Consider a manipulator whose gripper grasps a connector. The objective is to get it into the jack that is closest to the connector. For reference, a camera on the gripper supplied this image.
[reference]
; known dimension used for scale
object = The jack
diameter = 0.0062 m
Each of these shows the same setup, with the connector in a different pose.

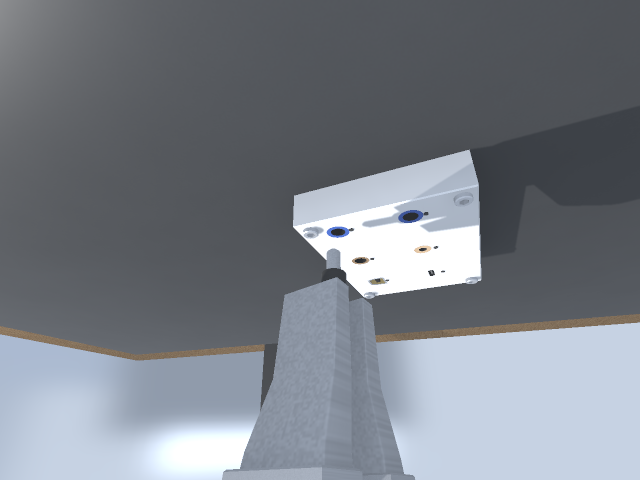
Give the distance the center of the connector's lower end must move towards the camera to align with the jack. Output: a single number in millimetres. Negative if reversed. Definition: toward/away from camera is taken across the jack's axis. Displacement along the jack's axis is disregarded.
-3.0

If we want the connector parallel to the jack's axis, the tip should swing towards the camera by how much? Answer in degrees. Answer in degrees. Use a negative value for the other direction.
9

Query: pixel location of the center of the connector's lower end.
(333, 251)

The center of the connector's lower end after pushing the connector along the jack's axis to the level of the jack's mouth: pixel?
(332, 228)

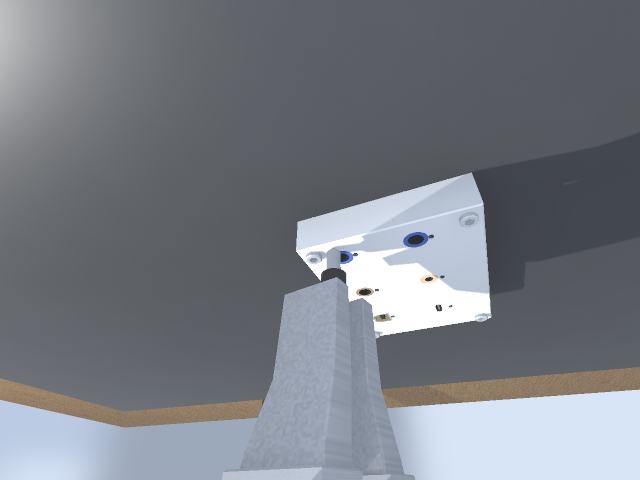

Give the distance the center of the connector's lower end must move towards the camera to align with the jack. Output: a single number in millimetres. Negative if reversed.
-5.2

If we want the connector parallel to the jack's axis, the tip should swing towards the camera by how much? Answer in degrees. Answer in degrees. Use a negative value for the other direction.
-1

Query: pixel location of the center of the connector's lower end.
(333, 251)

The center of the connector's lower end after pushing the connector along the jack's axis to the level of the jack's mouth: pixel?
(333, 250)

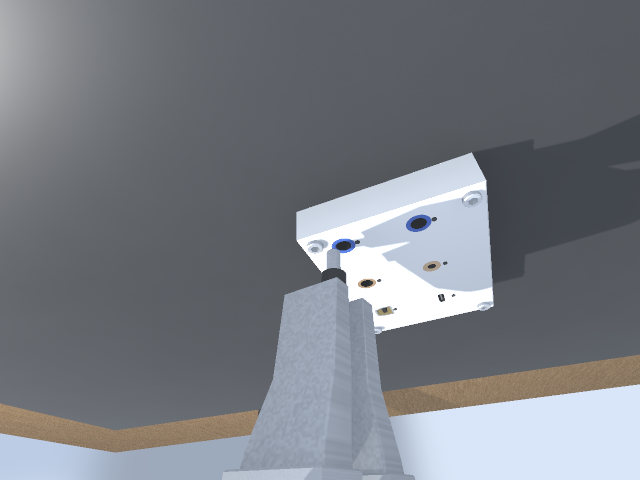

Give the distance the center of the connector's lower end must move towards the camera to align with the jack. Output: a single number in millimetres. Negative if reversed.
0.2

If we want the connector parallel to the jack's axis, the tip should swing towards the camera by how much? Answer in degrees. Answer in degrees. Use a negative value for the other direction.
-2

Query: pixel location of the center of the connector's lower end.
(333, 251)

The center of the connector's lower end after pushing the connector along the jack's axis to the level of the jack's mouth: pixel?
(333, 247)

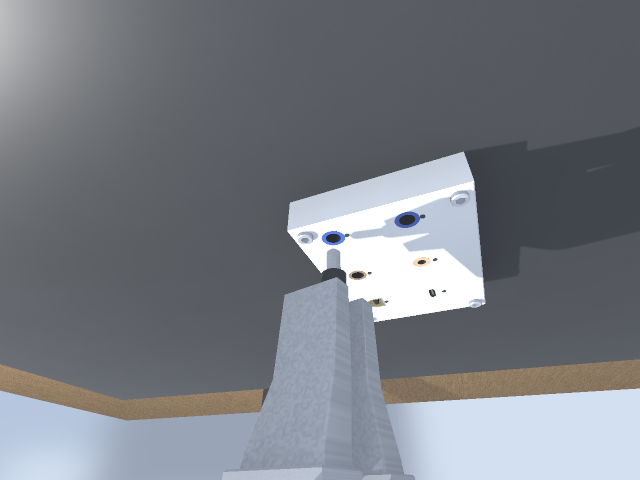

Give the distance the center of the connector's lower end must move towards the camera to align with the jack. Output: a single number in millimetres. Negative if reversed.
0.0

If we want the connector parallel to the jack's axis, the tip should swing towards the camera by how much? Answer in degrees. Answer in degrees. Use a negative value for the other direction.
0

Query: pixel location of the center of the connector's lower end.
(333, 251)

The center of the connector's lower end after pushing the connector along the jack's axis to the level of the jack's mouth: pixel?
(333, 238)

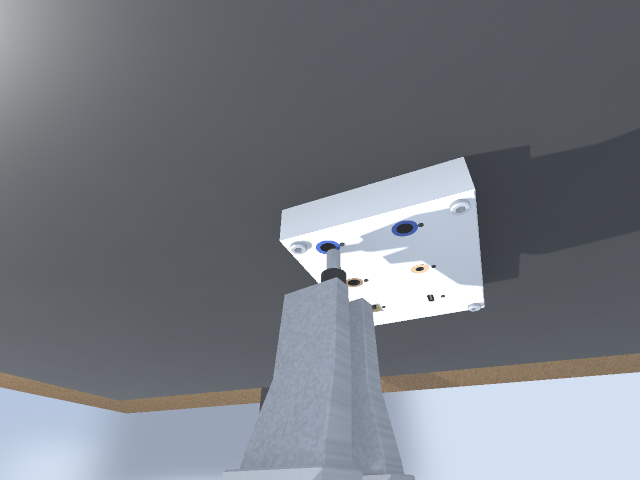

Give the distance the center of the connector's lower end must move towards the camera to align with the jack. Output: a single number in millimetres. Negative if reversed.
2.5

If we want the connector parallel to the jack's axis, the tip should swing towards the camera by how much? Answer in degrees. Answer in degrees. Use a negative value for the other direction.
2

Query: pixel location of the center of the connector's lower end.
(333, 251)

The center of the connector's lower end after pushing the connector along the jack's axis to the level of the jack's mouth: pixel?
(333, 250)

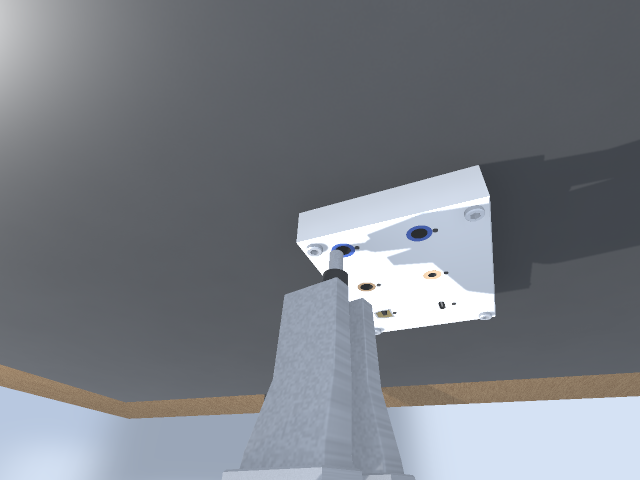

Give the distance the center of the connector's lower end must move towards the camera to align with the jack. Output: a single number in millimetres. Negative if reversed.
-0.4

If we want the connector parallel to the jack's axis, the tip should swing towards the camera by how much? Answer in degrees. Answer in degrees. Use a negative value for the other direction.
0

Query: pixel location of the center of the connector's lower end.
(336, 252)

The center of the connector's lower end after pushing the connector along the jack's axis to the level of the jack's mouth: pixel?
(336, 249)

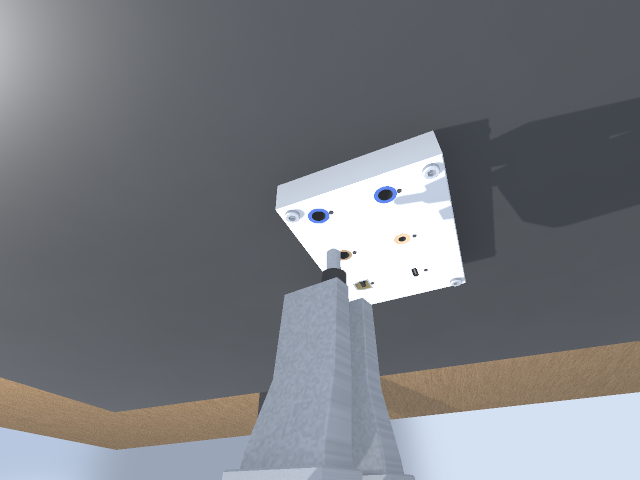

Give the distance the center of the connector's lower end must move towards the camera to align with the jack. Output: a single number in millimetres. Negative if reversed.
-1.6

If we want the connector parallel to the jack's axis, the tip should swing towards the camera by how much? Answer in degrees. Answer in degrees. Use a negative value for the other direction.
-3

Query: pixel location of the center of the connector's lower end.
(333, 251)

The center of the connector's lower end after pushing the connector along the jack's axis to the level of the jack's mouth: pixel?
(331, 212)

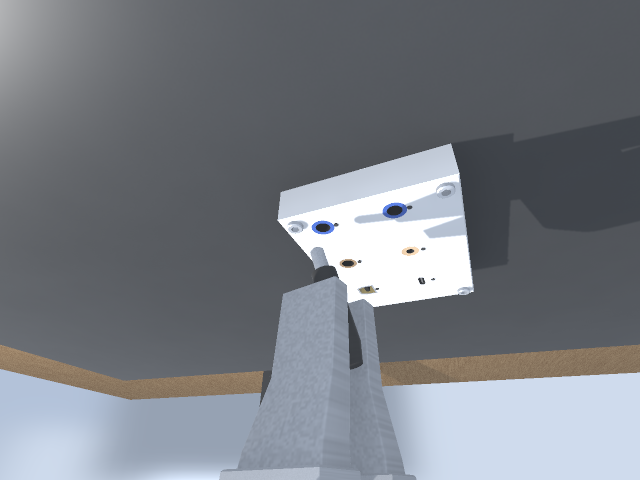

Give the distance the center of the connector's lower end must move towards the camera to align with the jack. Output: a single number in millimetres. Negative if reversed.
-1.8

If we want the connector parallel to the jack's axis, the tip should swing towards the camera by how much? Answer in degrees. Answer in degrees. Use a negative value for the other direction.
3

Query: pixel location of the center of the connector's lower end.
(316, 249)

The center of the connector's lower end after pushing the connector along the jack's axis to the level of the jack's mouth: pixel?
(317, 225)
